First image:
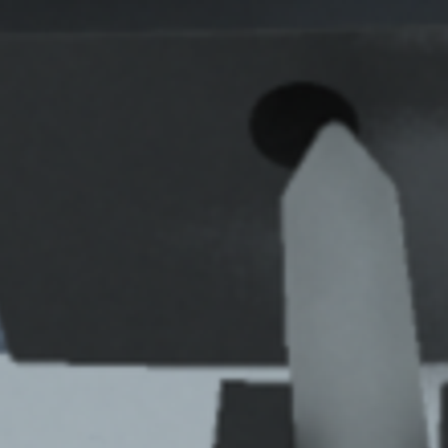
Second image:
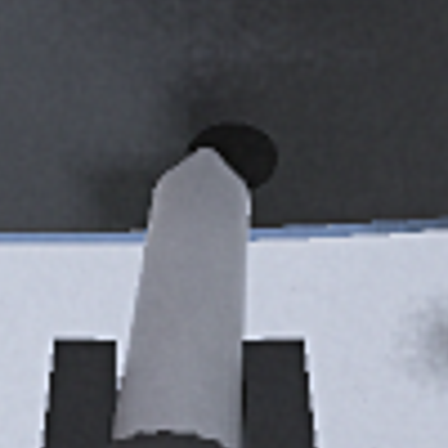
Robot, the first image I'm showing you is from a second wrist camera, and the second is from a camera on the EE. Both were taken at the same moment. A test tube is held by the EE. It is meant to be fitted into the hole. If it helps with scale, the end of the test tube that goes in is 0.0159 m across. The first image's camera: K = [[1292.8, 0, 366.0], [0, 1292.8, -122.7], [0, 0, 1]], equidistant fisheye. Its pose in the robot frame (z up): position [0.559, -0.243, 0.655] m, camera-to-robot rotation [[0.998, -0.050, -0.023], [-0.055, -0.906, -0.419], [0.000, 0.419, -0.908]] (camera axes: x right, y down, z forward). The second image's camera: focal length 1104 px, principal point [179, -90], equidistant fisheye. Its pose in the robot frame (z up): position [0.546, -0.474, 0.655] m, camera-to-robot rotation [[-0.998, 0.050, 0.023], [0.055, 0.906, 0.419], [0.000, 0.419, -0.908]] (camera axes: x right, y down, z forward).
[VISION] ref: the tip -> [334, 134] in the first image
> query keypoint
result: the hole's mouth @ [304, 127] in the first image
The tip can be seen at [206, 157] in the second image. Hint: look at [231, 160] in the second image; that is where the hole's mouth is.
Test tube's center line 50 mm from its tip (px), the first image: [358, 410]
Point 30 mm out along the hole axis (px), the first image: [294, 263]
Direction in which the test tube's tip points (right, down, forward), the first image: [-0.07, -0.51, 0.86]
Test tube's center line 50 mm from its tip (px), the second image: [186, 345]
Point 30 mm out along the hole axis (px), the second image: [238, 277]
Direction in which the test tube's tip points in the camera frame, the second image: [0.07, -0.32, 0.94]
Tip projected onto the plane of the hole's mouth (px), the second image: [205, 156]
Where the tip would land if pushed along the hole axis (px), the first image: [334, 132]

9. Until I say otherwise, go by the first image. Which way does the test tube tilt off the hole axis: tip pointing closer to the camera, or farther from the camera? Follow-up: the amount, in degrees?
Closer, 6°

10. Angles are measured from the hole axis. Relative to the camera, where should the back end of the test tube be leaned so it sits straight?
Toward the camera

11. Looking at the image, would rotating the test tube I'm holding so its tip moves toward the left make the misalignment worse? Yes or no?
Yes

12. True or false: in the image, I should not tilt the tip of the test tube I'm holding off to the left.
True

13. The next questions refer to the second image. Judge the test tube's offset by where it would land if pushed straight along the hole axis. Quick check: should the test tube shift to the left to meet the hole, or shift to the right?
It should shift to the right.

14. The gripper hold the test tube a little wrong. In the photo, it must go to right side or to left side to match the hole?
Right side
